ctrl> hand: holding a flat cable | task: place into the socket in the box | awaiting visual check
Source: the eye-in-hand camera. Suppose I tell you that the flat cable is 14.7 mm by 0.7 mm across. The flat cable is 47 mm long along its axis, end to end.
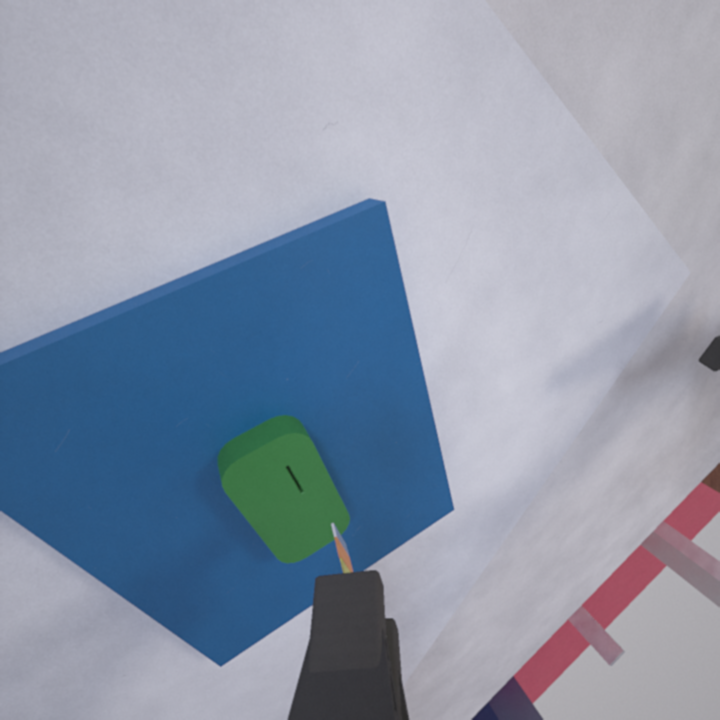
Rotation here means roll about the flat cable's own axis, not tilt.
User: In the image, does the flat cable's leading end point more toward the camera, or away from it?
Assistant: away
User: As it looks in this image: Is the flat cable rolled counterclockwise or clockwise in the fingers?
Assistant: counterclockwise
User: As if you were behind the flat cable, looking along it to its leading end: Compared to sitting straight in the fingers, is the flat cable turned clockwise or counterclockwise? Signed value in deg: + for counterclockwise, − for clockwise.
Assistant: 3
